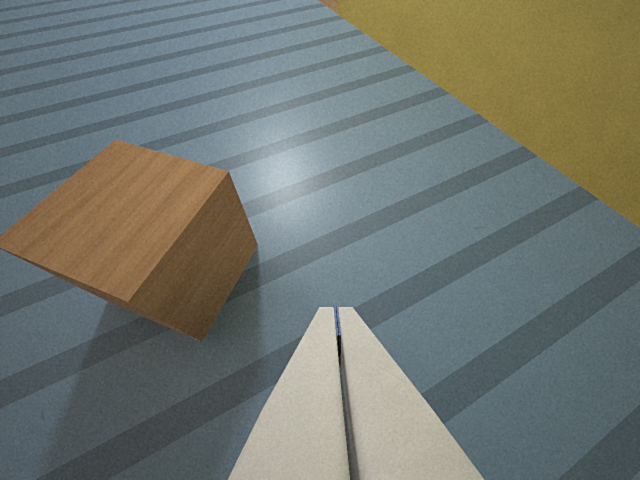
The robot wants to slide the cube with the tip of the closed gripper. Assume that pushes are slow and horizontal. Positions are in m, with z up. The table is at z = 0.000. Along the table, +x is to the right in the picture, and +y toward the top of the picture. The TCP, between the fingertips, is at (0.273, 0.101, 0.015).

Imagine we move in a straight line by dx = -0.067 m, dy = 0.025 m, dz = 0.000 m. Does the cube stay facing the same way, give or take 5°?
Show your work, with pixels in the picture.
The push goes from (335, 318) to (197, 266).
In the picture, it goes mostly left.
The center of mass is at (160, 244). Projected to the push's height, it's at (174, 258).
The push's line passes through the center of mass.
Pushing left, through the center of mass, slides it with almost no turn.
Answer: Yes

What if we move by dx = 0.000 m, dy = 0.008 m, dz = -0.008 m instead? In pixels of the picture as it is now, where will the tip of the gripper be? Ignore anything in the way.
(334, 306)

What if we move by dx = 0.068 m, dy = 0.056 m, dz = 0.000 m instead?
(456, 216)

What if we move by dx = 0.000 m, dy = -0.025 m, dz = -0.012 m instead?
(336, 384)

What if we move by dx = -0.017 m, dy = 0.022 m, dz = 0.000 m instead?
(298, 272)

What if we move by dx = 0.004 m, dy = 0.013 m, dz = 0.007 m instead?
(345, 284)

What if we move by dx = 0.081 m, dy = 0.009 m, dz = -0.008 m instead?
(501, 303)
